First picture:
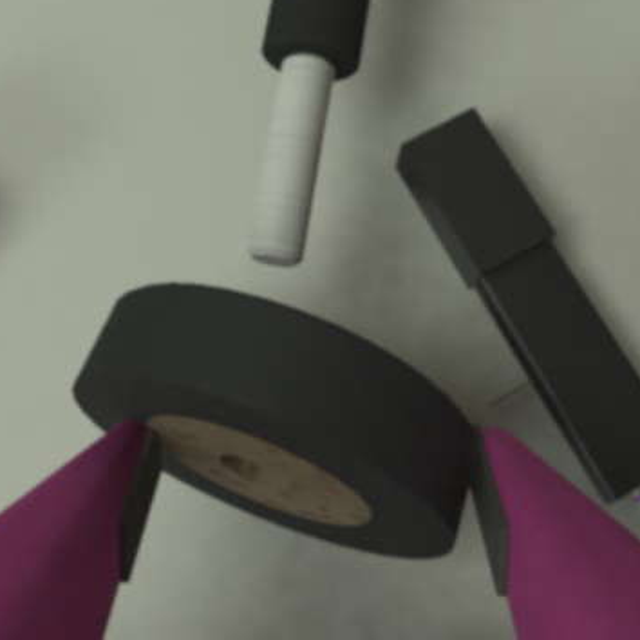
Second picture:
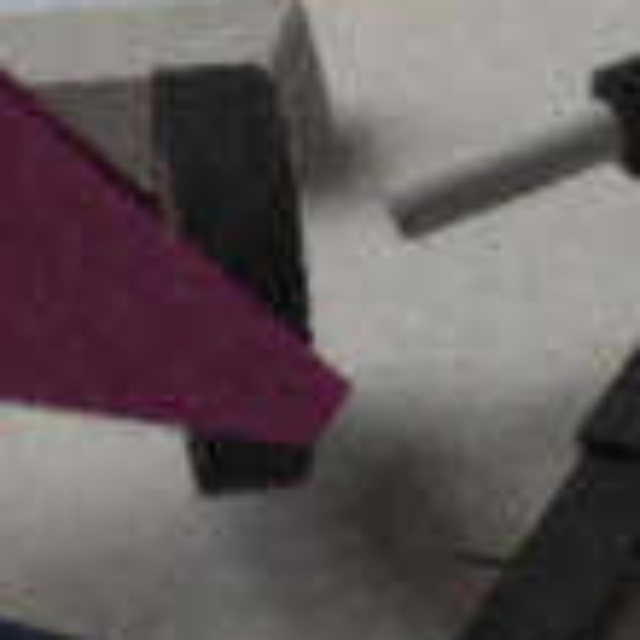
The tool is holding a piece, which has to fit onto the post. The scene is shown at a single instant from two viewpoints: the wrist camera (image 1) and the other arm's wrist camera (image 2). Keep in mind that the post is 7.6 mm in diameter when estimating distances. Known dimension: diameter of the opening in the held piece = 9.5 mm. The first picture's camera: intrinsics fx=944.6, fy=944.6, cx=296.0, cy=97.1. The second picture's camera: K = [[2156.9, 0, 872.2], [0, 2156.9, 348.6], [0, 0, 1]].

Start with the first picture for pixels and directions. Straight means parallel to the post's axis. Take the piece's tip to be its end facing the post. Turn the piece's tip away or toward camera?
toward
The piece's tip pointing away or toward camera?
away
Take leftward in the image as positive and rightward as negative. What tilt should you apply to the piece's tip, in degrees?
11.5°
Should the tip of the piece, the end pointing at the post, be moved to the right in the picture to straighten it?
No
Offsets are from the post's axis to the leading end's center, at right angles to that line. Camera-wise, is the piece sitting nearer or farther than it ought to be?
nearer
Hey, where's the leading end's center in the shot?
x=290, y=382
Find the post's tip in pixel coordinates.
x=273, y=261
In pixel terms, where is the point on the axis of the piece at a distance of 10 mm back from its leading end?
x=261, y=459
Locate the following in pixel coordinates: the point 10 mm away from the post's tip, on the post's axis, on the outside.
x=260, y=336
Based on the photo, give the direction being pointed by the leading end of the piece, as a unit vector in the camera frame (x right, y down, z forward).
[0.35, -0.76, 0.55]
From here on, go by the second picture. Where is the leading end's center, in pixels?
x=283, y=274
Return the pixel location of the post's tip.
x=392, y=214
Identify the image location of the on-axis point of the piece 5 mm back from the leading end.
x=237, y=278
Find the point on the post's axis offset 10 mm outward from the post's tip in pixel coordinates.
x=312, y=246
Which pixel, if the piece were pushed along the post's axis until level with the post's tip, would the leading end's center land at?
x=405, y=226
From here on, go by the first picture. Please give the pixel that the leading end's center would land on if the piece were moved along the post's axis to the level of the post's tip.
x=310, y=265
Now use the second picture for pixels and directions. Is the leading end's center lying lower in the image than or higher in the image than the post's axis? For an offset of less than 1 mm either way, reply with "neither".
Lower
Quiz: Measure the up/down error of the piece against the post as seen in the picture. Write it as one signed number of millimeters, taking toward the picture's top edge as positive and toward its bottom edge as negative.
-1.8 mm
